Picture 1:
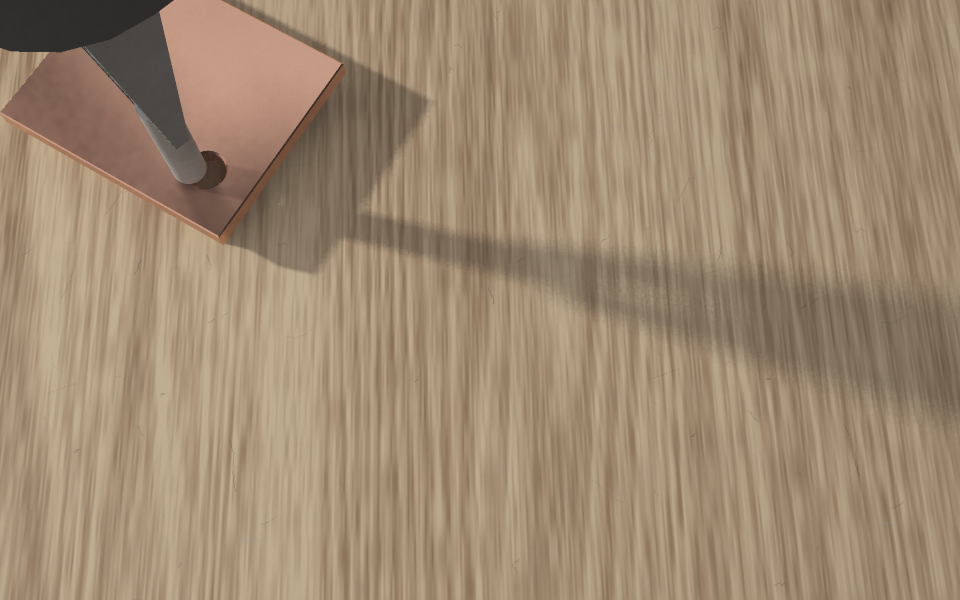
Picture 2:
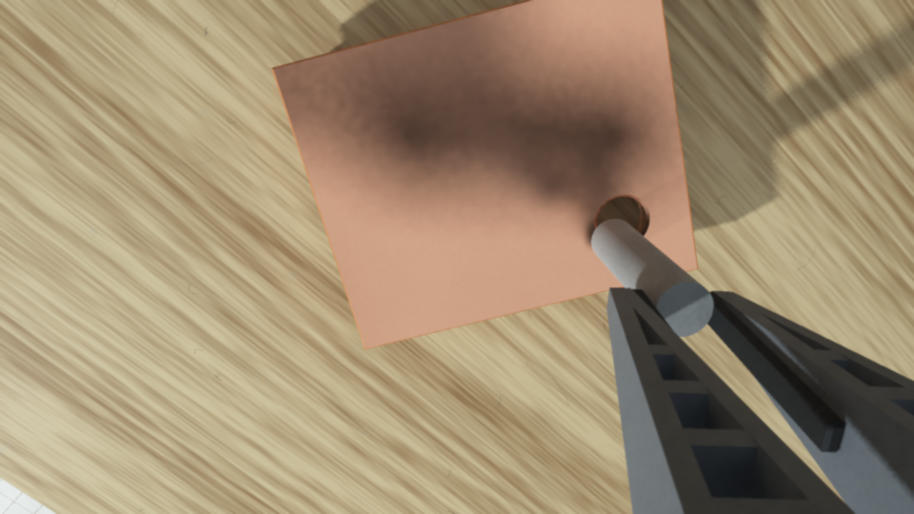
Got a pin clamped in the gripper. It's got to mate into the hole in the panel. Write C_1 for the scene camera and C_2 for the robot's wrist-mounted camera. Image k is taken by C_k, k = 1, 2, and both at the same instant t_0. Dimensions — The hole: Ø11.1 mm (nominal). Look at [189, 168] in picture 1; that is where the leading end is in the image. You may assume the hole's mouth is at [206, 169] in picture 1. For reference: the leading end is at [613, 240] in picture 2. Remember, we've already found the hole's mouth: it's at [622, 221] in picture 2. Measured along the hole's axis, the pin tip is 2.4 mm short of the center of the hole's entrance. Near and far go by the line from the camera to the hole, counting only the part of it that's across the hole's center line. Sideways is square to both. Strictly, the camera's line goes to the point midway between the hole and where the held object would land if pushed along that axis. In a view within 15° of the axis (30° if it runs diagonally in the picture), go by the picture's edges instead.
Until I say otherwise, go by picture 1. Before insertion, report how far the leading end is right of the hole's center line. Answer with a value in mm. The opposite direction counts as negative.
-3.9

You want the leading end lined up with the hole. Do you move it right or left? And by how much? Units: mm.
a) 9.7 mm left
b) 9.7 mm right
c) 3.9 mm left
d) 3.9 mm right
d
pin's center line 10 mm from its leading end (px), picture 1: [181, 153]
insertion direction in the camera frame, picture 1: [0.00, 0.32, 0.95]
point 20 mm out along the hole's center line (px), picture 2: [651, 250]
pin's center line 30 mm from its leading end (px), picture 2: [664, 290]
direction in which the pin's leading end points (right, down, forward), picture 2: [-0.07, -0.32, 0.95]
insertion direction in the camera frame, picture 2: [-0.03, -0.32, 0.95]
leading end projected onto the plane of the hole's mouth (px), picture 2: [610, 236]
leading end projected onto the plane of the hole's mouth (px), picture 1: [191, 172]
